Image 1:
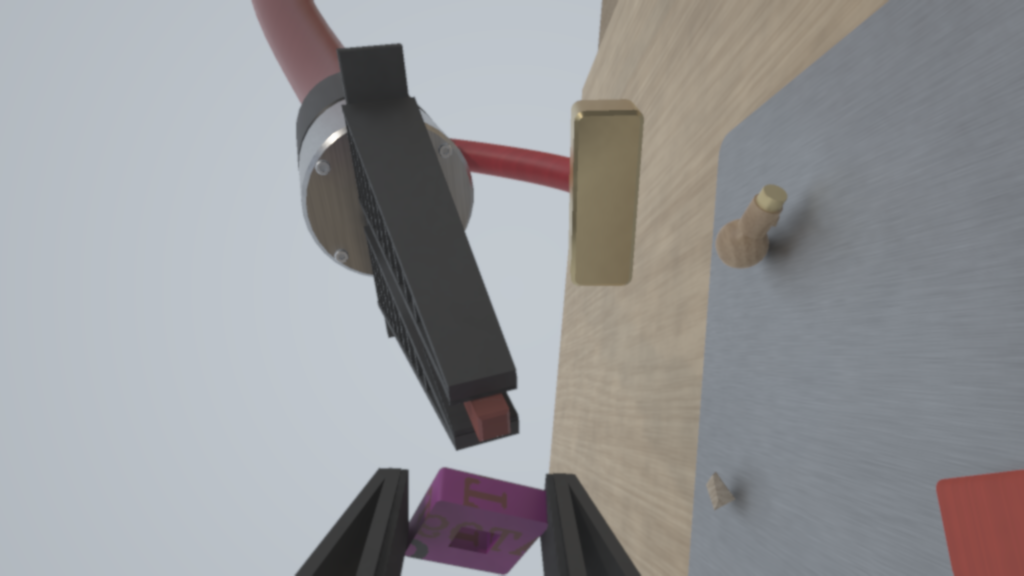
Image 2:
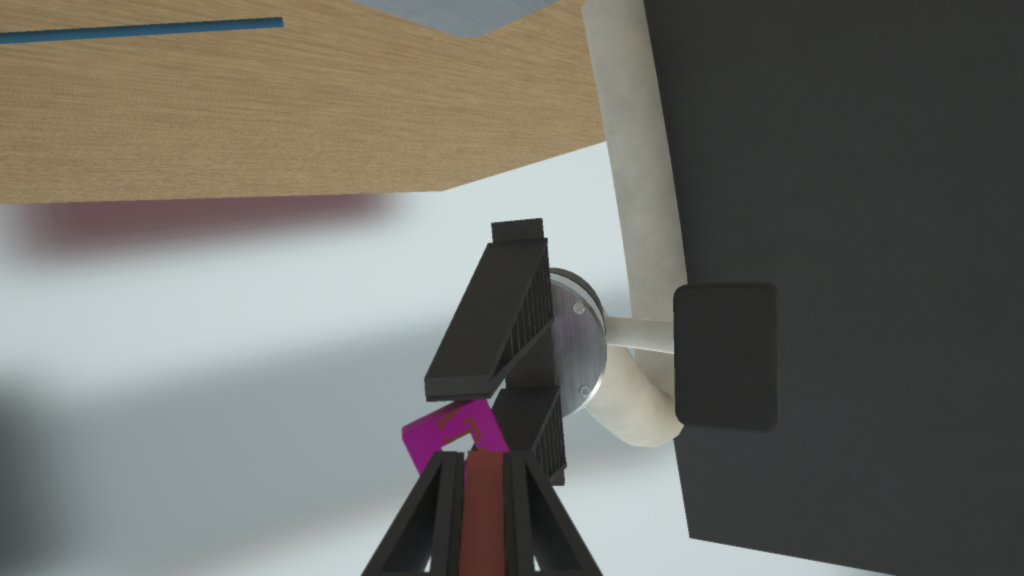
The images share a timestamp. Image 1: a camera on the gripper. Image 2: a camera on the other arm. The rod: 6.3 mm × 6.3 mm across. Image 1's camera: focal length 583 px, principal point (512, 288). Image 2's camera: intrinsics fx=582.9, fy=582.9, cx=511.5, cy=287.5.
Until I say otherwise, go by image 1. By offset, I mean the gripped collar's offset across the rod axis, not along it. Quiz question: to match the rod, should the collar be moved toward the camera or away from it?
Toward it
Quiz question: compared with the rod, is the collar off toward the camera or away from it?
Away from it
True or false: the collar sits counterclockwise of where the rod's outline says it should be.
False.
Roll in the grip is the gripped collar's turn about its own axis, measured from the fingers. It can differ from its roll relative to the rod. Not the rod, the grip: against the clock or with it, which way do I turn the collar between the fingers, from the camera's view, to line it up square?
against
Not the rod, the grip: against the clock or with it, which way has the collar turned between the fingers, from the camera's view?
with
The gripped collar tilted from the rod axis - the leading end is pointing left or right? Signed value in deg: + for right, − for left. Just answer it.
+20
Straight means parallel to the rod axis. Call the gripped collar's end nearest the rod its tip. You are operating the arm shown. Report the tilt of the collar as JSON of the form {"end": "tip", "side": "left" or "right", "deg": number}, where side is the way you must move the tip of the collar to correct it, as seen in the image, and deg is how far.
{"end": "tip", "side": "left", "deg": 20}
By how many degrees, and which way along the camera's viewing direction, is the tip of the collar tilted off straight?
6° toward the camera
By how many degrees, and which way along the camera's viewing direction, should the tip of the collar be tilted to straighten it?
6° away from the camera
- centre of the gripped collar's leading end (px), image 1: (476, 506)
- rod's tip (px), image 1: (495, 427)
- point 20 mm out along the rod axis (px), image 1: (532, 507)
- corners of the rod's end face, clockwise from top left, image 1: (481, 420), (507, 413), (508, 433), (483, 440)
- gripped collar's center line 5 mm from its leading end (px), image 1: (474, 534)
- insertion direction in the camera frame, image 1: [-0.32, -0.45, 0.83]
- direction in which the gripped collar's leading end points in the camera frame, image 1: [-0.01, -0.63, 0.78]
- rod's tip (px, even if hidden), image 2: (484, 463)
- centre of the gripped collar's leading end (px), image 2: (461, 455)
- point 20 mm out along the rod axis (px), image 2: (486, 403)
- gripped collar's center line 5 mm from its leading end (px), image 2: (459, 448)
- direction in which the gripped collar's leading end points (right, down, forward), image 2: [0.20, 0.04, -0.98]
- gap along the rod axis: 12.4 mm
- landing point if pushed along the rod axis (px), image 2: (458, 496)
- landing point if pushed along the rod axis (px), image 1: (458, 457)
